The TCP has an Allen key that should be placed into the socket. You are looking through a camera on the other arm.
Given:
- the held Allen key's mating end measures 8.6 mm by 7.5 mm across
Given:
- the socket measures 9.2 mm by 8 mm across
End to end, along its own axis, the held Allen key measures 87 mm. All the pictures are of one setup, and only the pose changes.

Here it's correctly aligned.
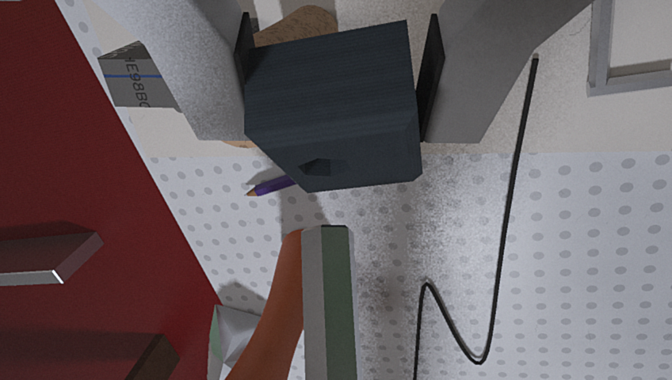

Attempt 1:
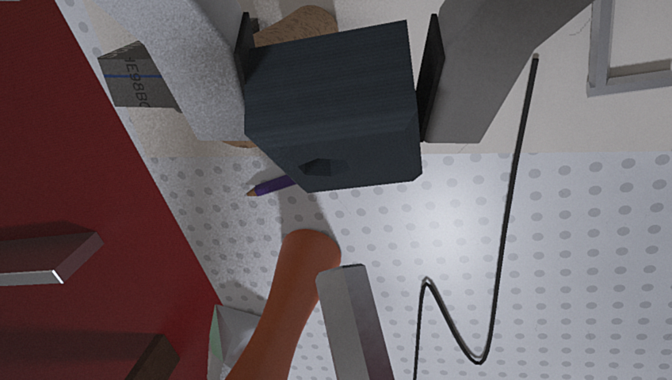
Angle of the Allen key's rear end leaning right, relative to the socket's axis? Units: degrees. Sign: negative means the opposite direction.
+10
